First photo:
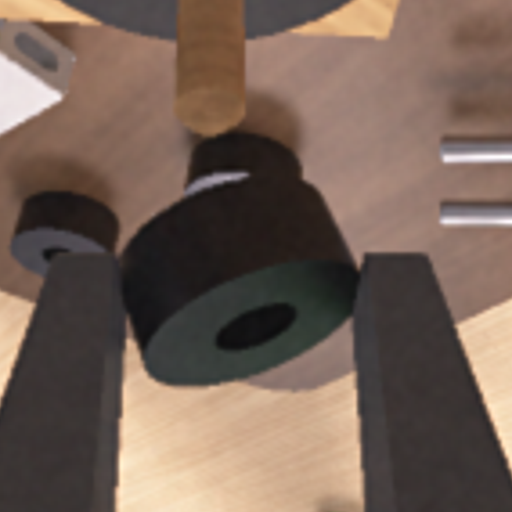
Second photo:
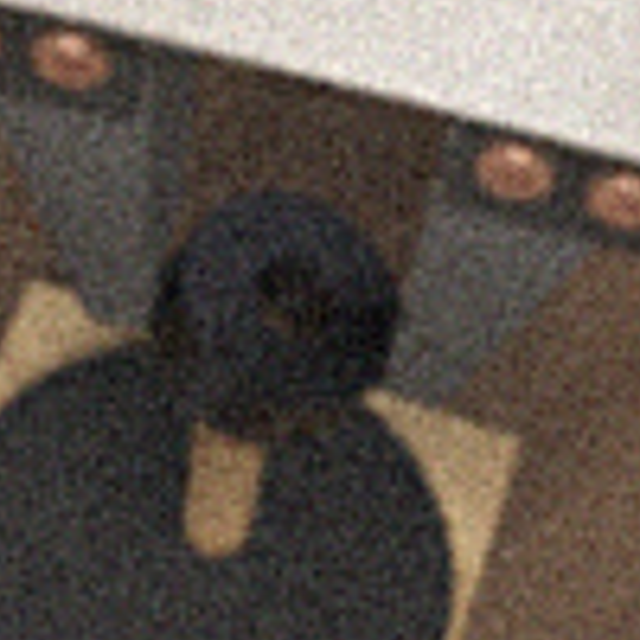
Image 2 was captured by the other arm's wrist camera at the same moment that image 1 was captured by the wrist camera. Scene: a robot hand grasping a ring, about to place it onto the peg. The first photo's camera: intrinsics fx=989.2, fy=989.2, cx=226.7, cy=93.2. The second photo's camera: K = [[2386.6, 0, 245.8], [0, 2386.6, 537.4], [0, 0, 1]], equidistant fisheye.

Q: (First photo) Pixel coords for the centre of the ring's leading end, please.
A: (222, 242)
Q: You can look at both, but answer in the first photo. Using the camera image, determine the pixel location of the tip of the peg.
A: (209, 123)
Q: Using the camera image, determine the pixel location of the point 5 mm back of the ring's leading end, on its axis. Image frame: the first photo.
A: (239, 285)
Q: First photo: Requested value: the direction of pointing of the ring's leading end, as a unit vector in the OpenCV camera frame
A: [-0.33, -0.73, 0.59]
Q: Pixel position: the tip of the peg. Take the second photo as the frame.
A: (244, 346)
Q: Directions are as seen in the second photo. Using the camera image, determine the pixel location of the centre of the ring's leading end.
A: (252, 340)
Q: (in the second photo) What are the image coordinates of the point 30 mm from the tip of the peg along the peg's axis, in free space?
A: (271, 176)
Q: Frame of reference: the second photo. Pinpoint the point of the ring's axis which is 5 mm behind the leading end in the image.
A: (274, 319)
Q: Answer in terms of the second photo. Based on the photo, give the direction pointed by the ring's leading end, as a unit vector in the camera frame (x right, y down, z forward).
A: [-0.40, 0.33, 0.86]
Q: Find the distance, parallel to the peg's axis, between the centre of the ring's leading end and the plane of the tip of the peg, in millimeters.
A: 10.7 mm
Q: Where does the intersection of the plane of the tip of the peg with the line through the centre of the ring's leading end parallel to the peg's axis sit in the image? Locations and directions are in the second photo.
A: (243, 395)
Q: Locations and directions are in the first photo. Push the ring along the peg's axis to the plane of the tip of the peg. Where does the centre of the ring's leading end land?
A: (222, 154)
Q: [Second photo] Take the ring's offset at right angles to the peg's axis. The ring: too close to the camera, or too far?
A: Too close
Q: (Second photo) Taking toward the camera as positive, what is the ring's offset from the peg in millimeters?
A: 5.5 mm
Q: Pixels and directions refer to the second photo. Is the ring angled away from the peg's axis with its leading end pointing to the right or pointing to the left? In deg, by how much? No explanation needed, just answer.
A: 19 degrees left
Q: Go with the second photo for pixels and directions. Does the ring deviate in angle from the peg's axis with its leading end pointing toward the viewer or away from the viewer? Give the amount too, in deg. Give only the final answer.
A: 2 degrees away
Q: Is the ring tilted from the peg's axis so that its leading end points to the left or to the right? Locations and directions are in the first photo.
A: left
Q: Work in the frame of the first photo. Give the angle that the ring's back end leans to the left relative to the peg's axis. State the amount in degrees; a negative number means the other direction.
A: -20
